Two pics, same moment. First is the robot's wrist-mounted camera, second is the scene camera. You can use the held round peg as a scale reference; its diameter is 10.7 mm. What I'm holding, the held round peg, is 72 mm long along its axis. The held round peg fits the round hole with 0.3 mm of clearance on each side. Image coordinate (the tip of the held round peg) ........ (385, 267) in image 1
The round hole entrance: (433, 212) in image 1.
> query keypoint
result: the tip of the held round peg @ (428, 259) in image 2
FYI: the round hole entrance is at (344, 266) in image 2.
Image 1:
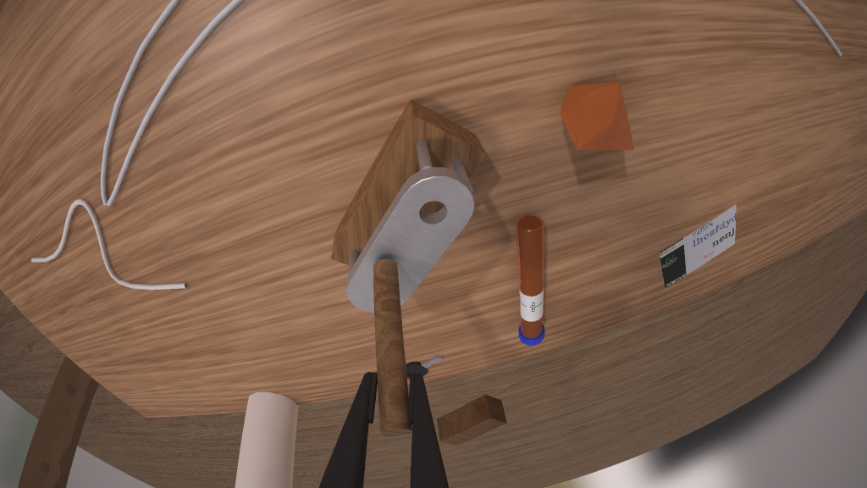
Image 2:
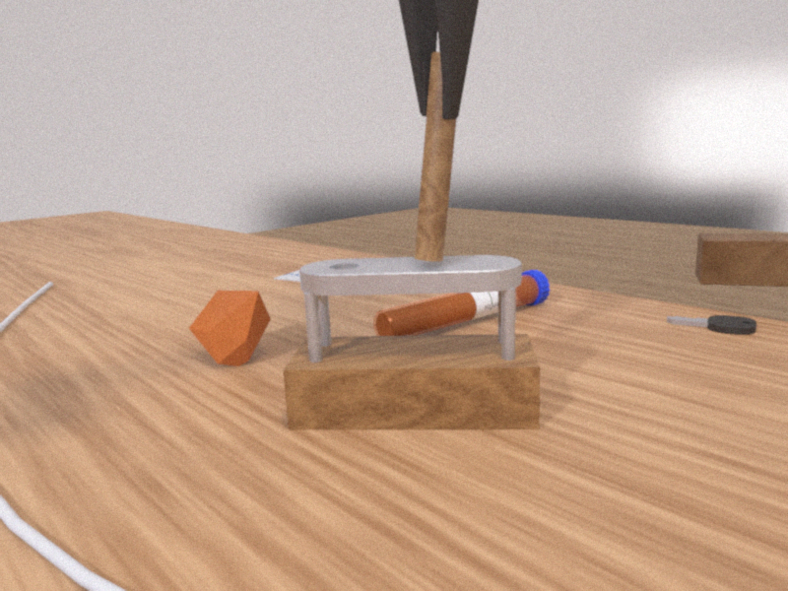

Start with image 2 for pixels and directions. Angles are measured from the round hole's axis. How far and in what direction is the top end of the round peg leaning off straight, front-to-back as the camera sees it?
4° away from the camera
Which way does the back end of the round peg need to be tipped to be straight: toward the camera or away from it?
The back end needs to be tipped toward the camera.
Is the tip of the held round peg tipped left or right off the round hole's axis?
Left
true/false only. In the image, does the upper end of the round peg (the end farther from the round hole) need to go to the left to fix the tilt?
true
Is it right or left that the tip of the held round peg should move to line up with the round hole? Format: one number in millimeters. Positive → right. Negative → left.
-31.7
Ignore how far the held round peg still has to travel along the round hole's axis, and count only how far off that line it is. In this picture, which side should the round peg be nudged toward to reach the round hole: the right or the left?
It should be nudged toward the left.
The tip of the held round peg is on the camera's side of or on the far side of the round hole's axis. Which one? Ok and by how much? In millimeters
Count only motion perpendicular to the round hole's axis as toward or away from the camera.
Camera's side, 8.6 mm
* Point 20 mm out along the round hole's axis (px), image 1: (439, 244)
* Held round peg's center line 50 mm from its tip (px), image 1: (391, 374)
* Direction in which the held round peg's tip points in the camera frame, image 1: [-0.12, -0.74, 0.66]
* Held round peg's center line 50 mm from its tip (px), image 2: (441, 119)
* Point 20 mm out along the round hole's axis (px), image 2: (340, 213)
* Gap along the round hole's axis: 2.7 mm
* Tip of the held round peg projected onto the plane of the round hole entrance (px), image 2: (428, 266)
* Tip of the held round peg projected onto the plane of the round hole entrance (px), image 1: (385, 262)
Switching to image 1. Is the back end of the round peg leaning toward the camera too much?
No
